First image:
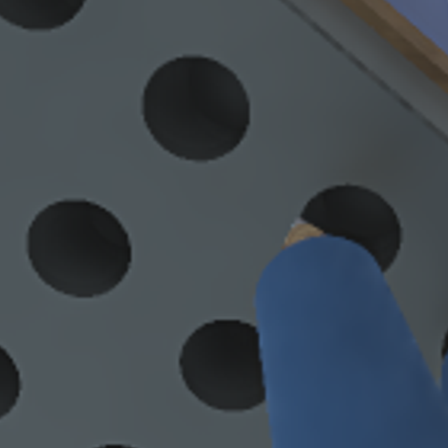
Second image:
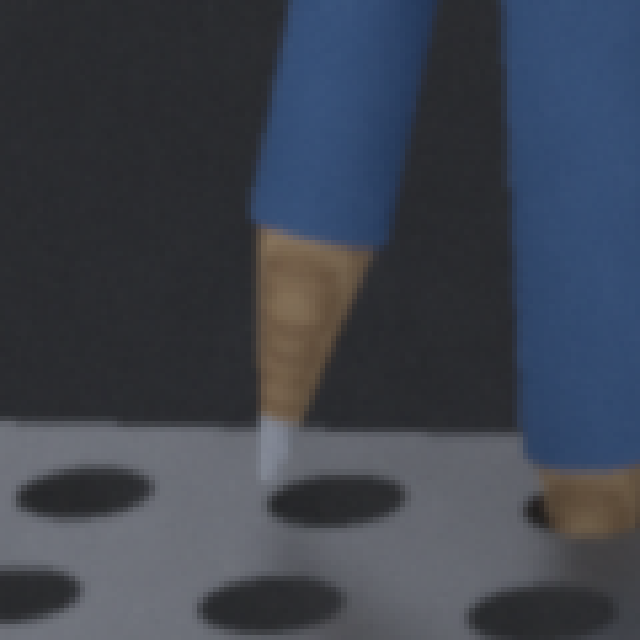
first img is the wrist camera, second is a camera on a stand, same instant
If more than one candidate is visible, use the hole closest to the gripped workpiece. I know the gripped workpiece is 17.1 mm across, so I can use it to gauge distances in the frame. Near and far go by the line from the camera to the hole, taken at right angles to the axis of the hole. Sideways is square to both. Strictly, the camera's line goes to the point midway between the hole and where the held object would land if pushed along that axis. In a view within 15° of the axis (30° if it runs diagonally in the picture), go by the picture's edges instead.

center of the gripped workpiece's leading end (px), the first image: [299, 223]
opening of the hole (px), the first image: [349, 234]
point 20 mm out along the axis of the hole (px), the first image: [328, 280]
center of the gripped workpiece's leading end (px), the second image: [268, 479]
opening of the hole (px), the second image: [336, 500]
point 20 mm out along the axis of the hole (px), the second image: [326, 346]
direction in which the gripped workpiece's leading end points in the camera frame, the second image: [-0.19, 0.91, 0.37]
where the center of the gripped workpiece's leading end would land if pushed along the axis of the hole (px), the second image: [270, 506]
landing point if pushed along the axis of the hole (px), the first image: [303, 216]

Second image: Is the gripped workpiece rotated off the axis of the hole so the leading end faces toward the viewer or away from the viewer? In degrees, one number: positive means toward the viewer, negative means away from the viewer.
8

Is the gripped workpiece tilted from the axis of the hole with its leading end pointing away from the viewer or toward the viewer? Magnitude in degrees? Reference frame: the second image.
8° toward

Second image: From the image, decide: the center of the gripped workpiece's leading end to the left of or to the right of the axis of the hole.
left

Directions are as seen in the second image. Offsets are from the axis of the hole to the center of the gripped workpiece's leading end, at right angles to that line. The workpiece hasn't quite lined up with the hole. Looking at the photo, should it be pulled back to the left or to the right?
It should be pulled back to the right.

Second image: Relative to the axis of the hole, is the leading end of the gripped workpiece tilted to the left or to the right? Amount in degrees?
15° left

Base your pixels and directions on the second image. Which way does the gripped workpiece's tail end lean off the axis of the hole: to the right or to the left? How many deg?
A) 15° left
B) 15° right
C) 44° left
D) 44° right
B
